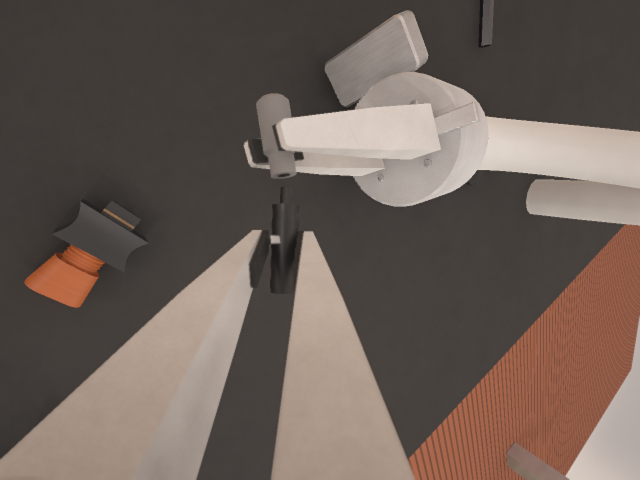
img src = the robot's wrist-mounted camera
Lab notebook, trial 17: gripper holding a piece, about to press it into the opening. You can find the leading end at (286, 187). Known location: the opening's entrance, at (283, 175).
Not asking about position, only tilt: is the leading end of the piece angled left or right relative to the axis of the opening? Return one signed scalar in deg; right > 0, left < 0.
+10

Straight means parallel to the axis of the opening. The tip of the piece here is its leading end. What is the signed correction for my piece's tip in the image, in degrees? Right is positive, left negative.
-10°
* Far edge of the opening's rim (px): (284, 176)
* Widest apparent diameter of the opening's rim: 13 px
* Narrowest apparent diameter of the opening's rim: 3 px
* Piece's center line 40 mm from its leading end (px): (283, 285)
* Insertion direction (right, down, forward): [-0.16, -0.99, 0.02]
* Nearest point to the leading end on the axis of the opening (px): (285, 187)
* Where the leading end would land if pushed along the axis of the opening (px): (284, 175)
